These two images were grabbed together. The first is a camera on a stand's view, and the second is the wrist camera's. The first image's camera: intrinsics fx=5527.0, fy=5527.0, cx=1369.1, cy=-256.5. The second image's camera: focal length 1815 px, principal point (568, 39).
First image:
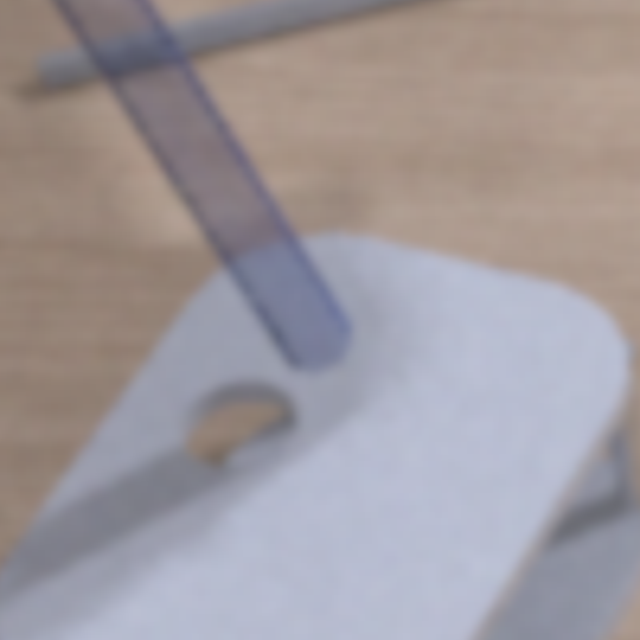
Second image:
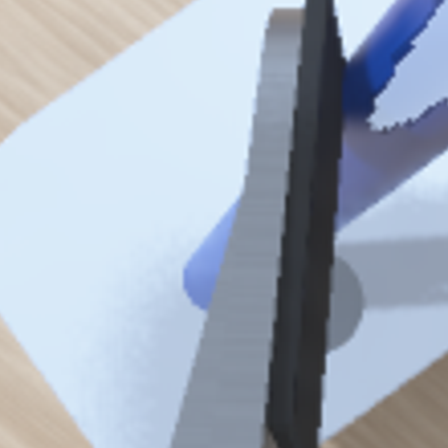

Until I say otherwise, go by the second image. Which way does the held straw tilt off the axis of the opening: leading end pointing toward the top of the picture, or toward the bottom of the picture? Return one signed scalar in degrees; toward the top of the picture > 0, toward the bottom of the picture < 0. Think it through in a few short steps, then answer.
Leading end at (218, 277)
50 mm back along its center line: (268, 229)
If it were straight, that would be at (128, 317)
The difference has a component of 85.7 px toward the top of the picture
At about 10.05 px/mm, that's 85.7 / 10.05 = 8.5 mm
Its tail end leans asin(8.5 / 50) = 10° that way, so its leading end points toward the bottom of the picture
So: -10

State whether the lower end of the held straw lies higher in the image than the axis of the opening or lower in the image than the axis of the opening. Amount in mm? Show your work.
Leading end at (218, 277), opening at (309, 302)
Gap along the axis ≈ 11.9 mm
Pushed straight in, it lands at (234, 271)
Its miss has a component of 32.0 px toward the top of the picture
Scale that way ≈ 7.55 px/mm
Offset = 32.0 / 7.55 = 4.2 mm
So: higher, 4.2 mm

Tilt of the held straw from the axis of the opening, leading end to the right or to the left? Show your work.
Leading end at (218, 277)
50 mm back along its center line: (268, 229)
If it were straight, that would be at (128, 317)
The difference has a component of 134.0 px to the right
At about 10.02 px/mm, that's 134.0 / 10.02 = 13.4 mm
Its tail end leans asin(13.4 / 50) = 16° that way, so its leading end points to the left
So: left

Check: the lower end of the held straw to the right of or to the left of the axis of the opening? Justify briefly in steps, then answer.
Leading end at (218, 277), opening at (309, 302)
Gap along the axis ≈ 11.9 mm
Pushed straight in, it lands at (234, 271)
Its miss has a component of 76.0 px to the left
Scale that way ≈ 7.52 px/mm
Offset = 76.0 / 7.52 = 10.1 mm
So: left
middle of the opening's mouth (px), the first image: (239, 423)
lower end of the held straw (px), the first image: (317, 340)
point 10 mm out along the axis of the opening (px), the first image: (227, 366)
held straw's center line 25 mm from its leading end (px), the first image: (255, 242)
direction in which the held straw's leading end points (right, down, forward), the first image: [0.13, 0.55, 0.83]
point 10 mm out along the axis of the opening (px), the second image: (300, 310)
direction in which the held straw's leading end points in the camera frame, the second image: [-0.28, 0.22, 0.93]
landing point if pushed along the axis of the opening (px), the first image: (330, 409)

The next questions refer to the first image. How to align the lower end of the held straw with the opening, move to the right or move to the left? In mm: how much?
left, 10.9 mm

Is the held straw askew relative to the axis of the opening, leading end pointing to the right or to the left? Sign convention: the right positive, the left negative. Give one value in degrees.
11

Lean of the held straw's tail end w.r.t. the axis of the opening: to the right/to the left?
left
